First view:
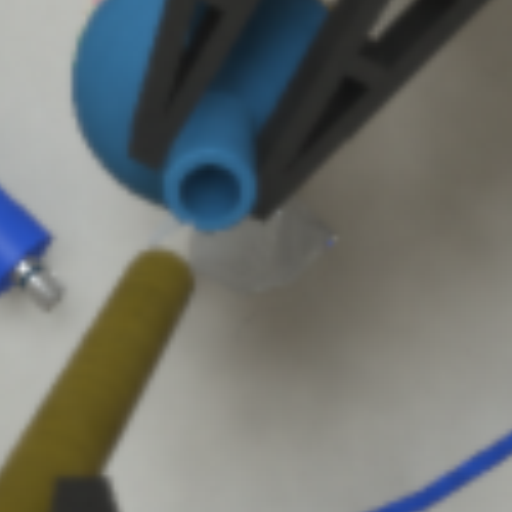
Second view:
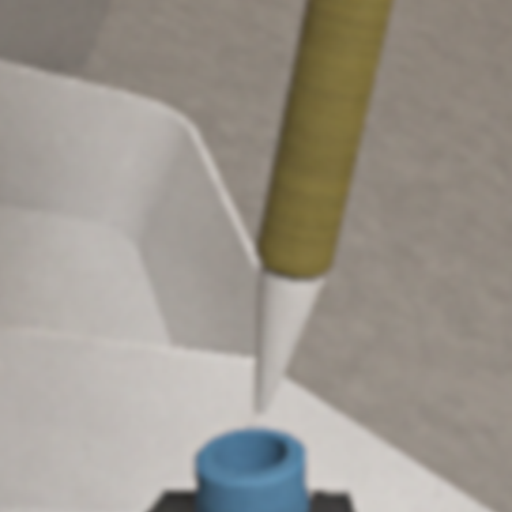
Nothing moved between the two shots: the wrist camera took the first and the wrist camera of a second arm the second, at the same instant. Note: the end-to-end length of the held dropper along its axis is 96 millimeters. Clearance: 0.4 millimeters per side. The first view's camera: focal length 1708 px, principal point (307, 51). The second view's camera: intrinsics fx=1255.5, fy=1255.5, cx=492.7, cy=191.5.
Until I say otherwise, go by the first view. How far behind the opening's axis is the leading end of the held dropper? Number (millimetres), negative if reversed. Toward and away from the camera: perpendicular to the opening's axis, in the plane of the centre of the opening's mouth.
+3.8
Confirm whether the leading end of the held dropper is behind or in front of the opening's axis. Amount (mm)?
Behind, 3.8 mm
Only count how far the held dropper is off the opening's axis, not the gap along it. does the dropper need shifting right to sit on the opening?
yes
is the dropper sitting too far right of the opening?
no
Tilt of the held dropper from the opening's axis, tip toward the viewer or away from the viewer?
Away
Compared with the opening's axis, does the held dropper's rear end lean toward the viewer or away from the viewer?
Toward
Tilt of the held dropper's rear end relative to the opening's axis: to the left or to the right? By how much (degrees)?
Left, 10°
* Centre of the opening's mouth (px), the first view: (209, 192)
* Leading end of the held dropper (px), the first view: (189, 228)
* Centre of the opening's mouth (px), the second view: (250, 452)
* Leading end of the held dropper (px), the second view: (260, 410)
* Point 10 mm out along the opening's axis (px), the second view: (247, 363)
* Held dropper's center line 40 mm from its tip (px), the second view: (339, 50)
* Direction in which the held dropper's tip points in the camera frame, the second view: [-0.25, 0.90, 0.35]
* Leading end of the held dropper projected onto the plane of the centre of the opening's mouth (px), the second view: (261, 431)
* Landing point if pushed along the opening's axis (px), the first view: (189, 219)
